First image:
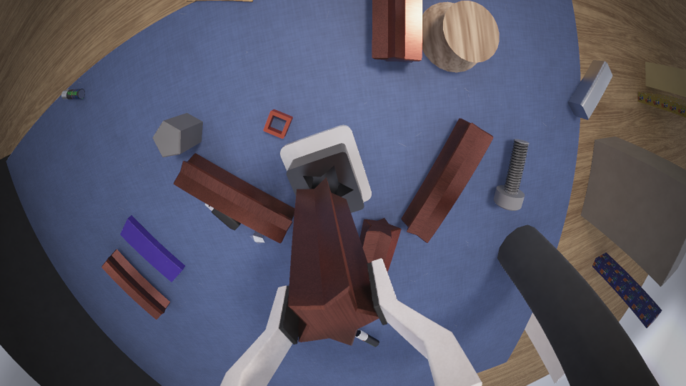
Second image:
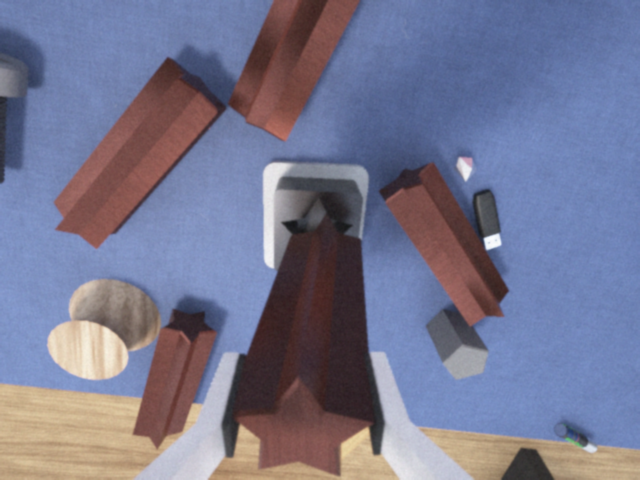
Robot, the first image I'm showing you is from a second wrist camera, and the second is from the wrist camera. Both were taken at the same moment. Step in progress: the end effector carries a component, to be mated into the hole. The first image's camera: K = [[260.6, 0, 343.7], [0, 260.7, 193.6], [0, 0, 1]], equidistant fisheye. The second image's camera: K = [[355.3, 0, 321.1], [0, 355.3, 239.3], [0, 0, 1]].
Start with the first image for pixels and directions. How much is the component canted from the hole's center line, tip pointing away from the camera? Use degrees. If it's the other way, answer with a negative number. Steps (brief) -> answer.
If it were straight, the component would be seen about 27° from end-on
It's seen about 25° from end-on
Its rear end leans 27 - 25 = 2° toward the camera, so its tip points away from the camera
So: 2
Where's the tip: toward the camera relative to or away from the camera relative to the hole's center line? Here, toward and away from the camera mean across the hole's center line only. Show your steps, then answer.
The first image: tip at [319, 201], hole at [326, 190]
The second image: tip at [325, 246], hole at [316, 234]
Let g be the gap along the axis, d the offset away from the first image's camera, and s the offset to the right in the first image
s ≈ -4.8 mm
In the first image it looks 9.5 mm out along the axis: 0.41 g + 0.91 d + 0.02 s = 9.5
In the second image it looks 7.7 mm out along the axis: 0.41 g - 0.79 d - 0.47 s = 7.7
Solving: g = 18.0 mm, d = 2.4 mm
So: Away
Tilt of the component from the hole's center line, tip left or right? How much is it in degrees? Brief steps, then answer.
Tip at [319, 201]
50 mm back along its center line: [323, 230]
If it were straight, that would be at [316, 233]
The difference has a component of 6.7 px right
At about 1.44 px/mm, that's 6.7 / 1.44 = 4.7 mm
Its rear end leans asin(4.7 / 50) = 5° that way, so its tip points left
So: Left, 5°
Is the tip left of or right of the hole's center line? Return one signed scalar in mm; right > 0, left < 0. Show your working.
Tip at [319, 201], hole at [326, 190]
Gap along the axis ≈ 18.0 mm
Pushed straight in, it lands at [320, 192]
Its miss has a component of 5.1 px left
Scale that way ≈ 1.08 px/mm
Offset = 5.1 / 1.08 = 4.7 mm
So: -4.7
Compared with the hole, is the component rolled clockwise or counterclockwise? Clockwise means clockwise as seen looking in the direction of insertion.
Counterclockwise
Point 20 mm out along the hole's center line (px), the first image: [325, 200]
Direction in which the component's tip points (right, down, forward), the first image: [-0.13, -0.39, 0.91]
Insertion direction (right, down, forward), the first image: [-0.03, -0.42, 0.91]
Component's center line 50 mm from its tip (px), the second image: [319, 289]
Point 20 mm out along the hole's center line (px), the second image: [317, 247]
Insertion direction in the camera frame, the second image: [-0.03, -0.42, 0.91]
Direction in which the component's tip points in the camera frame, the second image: [0.07, -0.42, 0.91]
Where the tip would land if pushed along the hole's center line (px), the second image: [324, 234]
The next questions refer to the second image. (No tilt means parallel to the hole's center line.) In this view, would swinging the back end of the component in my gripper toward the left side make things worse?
Yes
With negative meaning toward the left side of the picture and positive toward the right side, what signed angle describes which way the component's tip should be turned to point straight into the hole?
-6°
